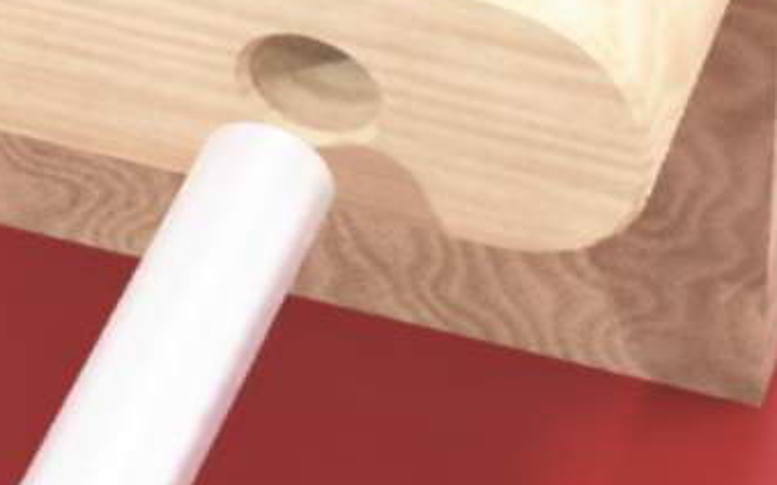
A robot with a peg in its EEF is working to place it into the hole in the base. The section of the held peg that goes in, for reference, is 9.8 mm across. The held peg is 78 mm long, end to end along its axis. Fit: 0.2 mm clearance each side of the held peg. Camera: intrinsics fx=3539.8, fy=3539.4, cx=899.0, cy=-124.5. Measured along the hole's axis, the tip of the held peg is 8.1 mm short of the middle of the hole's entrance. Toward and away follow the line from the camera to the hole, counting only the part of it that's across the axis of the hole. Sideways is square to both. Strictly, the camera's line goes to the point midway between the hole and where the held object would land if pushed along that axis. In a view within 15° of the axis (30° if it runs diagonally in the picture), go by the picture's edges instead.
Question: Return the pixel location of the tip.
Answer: (269, 172)
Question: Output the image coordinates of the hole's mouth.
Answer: (310, 91)
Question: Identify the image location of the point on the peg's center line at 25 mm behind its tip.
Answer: (128, 443)
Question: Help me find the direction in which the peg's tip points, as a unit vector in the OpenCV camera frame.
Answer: [0.24, -0.66, 0.72]
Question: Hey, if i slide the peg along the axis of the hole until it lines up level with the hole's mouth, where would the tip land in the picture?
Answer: (310, 92)
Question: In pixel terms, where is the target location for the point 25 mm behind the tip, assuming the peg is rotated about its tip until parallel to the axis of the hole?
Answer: (128, 443)
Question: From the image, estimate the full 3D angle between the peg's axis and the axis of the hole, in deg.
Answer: 0°
